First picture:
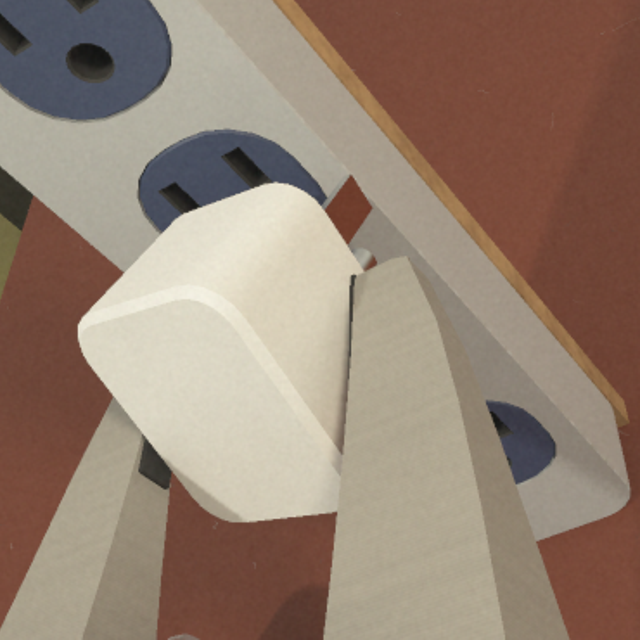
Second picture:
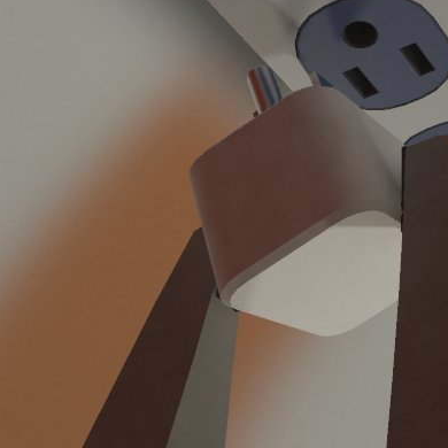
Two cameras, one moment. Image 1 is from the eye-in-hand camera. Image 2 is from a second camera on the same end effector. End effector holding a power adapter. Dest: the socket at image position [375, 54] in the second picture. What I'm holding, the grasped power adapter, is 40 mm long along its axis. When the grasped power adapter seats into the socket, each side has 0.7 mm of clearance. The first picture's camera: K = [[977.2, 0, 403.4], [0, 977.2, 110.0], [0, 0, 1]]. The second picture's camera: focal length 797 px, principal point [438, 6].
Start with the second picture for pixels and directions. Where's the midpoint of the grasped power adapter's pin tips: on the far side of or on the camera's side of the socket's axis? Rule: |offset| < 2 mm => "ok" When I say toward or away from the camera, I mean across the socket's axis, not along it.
Far side

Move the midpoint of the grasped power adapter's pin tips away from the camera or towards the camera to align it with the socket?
Towards

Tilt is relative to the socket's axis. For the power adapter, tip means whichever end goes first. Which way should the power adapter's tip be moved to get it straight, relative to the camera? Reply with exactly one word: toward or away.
away

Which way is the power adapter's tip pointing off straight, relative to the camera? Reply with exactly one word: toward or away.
toward
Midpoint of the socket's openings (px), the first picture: [235, 206]
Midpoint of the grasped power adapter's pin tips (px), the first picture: [344, 228]
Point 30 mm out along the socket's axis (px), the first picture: [207, 354]
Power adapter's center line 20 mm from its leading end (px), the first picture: [285, 312]
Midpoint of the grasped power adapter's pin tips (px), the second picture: [277, 86]
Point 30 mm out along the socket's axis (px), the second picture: [374, 181]
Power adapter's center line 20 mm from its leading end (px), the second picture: [310, 174]
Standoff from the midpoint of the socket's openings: 7.4 mm
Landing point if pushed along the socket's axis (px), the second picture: [281, 58]
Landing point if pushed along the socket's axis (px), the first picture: [346, 196]

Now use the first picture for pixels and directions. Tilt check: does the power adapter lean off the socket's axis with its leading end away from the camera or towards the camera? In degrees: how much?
2 degrees away
